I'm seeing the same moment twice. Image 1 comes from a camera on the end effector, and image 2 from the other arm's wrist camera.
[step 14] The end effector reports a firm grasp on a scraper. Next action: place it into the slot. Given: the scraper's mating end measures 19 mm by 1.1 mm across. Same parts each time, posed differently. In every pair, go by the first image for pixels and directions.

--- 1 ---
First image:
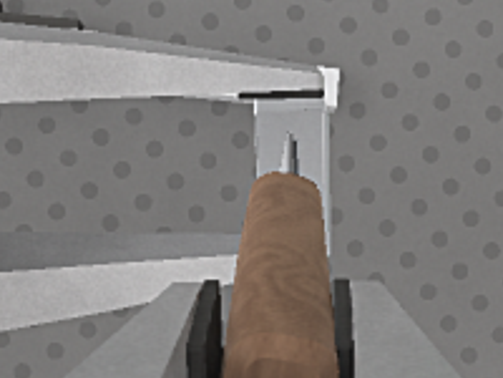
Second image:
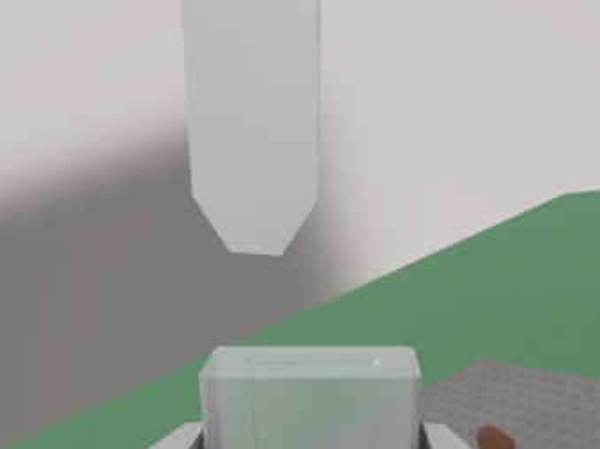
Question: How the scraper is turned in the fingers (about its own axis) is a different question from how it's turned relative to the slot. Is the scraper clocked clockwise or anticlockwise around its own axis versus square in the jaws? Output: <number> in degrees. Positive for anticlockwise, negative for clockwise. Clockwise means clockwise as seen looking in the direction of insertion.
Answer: -12.7
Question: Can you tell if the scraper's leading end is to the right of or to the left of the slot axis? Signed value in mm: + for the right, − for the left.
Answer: -3.1
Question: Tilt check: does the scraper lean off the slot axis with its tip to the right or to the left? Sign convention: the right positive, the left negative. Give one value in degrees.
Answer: 2.1
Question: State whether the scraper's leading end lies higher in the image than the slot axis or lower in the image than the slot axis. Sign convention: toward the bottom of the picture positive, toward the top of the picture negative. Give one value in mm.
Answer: -8.0

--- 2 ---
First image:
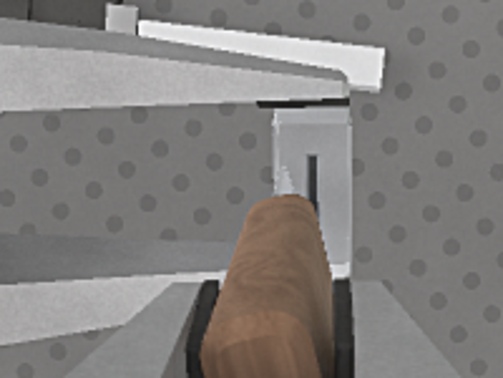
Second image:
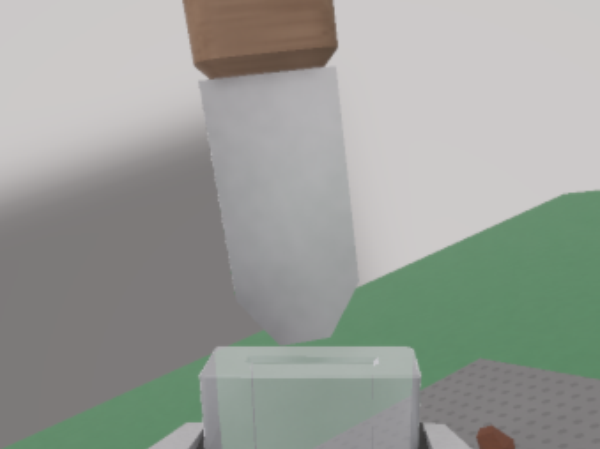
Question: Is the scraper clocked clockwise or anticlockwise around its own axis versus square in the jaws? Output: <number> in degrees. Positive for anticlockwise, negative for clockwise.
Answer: 13.4
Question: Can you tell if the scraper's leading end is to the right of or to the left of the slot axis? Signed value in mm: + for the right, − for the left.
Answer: -3.6
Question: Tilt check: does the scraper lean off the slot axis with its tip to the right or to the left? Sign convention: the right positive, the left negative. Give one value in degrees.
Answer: 0.6
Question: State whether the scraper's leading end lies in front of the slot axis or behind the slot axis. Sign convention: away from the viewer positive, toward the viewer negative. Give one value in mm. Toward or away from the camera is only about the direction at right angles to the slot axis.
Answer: -0.7
